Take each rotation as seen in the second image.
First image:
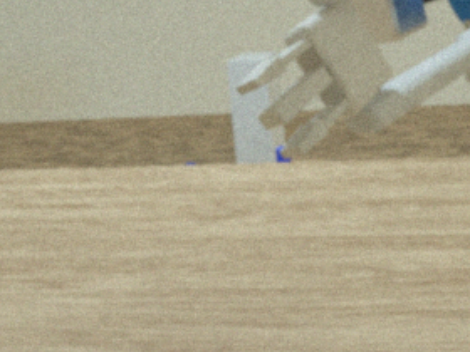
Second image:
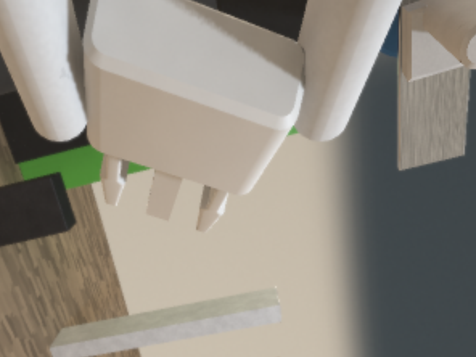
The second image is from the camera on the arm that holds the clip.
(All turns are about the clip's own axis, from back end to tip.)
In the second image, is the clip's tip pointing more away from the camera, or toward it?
away

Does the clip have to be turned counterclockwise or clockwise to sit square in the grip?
counterclockwise
